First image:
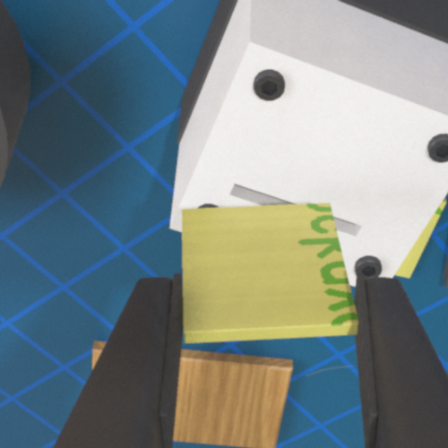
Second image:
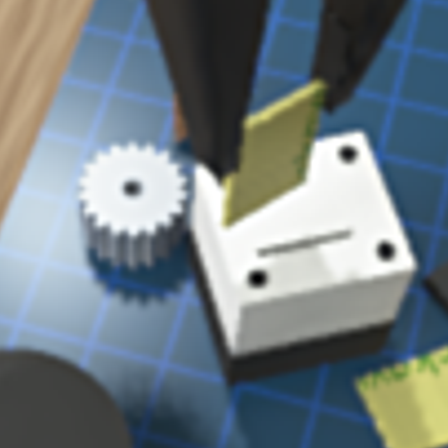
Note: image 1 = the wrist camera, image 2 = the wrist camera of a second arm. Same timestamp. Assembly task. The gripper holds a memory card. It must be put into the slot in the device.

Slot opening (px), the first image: (296, 210)
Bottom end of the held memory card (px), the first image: (256, 210)
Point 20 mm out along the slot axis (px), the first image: (299, 285)
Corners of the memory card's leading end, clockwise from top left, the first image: (181, 208), (330, 202), (329, 213), (182, 219)
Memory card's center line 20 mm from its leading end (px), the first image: (265, 282)
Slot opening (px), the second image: (306, 243)
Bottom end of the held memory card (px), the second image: (264, 204)
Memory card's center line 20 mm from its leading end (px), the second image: (272, 145)
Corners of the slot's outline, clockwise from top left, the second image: (254, 249), (353, 227), (357, 237), (257, 258)
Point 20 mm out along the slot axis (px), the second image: (317, 197)
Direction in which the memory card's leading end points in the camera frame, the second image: [0.01, 0.56, 0.83]
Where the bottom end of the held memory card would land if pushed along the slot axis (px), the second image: (259, 231)
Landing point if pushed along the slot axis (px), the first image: (256, 168)
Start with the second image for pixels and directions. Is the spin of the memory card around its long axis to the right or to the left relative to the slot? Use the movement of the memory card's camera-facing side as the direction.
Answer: Right
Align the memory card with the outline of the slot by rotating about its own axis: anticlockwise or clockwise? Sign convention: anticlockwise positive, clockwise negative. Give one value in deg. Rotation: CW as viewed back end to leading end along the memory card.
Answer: -22
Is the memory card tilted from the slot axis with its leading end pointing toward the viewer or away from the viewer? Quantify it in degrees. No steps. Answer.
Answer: 7° toward
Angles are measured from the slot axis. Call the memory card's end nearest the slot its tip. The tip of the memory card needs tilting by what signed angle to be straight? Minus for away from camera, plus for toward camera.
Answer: -7°
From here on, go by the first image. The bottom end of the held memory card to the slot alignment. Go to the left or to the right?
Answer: Right
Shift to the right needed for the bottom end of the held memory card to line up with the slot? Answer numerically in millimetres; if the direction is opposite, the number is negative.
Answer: 6.8
